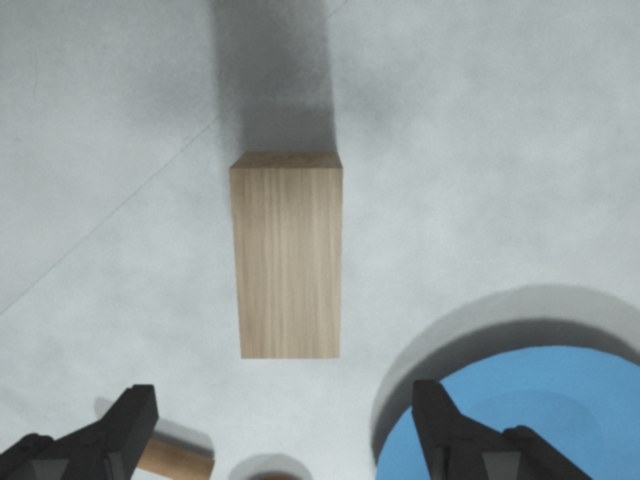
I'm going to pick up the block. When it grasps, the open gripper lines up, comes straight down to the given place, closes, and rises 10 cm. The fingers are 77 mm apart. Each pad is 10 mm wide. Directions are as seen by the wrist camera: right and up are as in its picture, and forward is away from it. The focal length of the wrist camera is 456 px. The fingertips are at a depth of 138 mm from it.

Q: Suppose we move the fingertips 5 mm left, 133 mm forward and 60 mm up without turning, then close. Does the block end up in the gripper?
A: Yes

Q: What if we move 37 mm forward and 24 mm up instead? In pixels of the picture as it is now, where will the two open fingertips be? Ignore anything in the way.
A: [191, 305] and [392, 302]

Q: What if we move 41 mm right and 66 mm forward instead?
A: [300, 348] and [472, 346]
